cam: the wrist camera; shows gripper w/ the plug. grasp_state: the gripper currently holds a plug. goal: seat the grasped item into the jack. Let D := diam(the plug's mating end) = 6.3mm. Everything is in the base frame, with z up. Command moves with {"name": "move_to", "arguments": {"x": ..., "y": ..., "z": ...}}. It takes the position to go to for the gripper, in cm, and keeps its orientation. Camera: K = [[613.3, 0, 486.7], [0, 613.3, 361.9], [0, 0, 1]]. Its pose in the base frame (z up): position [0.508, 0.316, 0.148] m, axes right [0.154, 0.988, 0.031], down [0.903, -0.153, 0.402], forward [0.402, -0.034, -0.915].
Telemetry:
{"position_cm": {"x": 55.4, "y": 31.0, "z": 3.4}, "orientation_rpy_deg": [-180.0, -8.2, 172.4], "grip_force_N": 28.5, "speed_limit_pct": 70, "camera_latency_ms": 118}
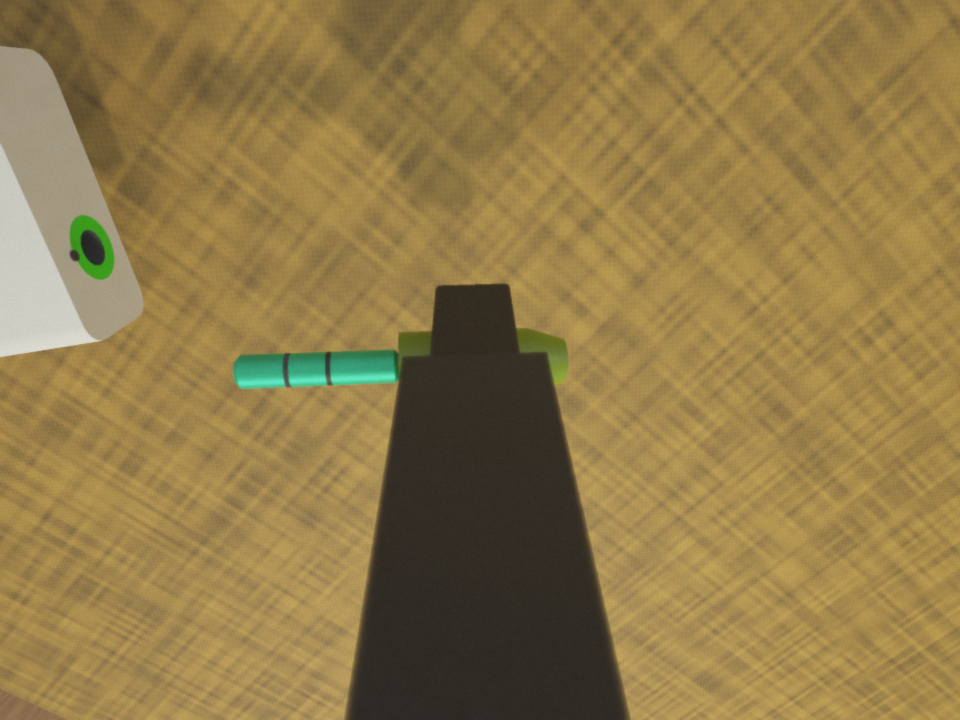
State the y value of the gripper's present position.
31.0 cm

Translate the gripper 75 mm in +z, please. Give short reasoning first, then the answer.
Now at {"x": 55.4, "y": 31.0, "z": 3.4}
Move by {"x": 0.0, "y": 0.0, "z": 7.5}
x: 55.4 + 0.0 = 55.4
y: 31.0 + 0.0 = 31.0
z: 3.4 + 7.5 = 10.9
=> {"name": "move_to", "arguments": {"x": 55.4, "y": 31.0, "z": 10.9}}
